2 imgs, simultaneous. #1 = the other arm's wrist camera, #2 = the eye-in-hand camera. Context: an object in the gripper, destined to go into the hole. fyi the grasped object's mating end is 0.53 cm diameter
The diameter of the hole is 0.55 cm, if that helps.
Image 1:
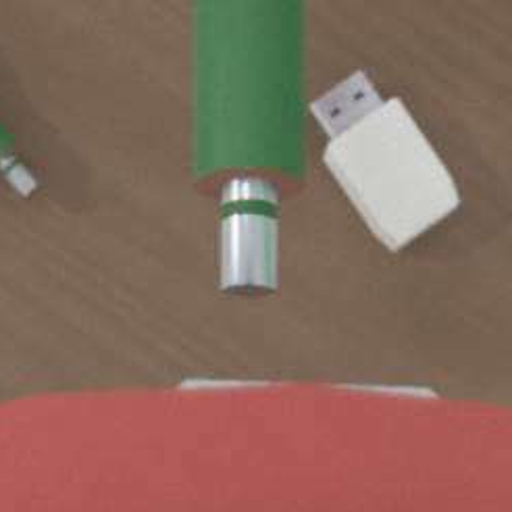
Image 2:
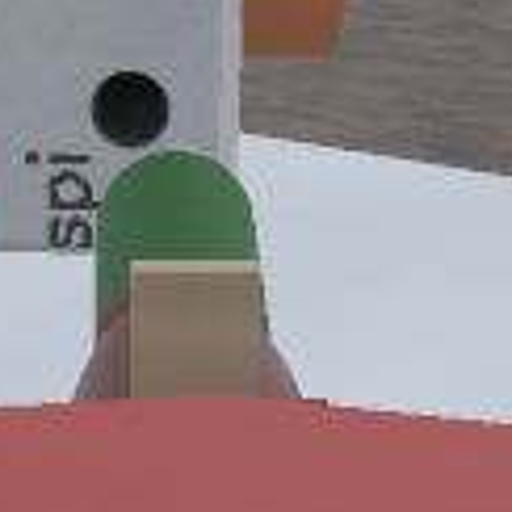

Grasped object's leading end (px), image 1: (249,291)
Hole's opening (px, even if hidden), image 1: (279,424)
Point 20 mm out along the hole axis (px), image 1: (287,216)
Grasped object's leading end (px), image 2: (172,176)
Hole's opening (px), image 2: (130,110)
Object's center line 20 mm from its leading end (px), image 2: (178,284)
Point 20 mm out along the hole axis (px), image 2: (120,210)
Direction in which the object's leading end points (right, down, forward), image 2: [-0.02, -0.54, 0.84]
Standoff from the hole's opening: 13 mm
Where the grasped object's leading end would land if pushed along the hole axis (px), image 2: (175,113)
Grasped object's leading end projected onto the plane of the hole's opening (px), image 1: (243,424)

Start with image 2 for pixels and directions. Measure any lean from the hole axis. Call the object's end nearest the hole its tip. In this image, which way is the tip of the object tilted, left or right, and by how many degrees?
Left, 2 degrees

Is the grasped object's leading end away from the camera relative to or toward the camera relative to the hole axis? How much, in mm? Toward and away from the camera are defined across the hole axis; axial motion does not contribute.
0 mm

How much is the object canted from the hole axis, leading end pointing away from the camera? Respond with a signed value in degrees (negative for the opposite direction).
1

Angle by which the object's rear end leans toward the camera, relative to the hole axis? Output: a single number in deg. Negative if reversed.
1

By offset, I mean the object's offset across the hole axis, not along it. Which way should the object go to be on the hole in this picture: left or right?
left

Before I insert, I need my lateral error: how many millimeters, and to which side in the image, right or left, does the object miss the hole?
3 mm, right
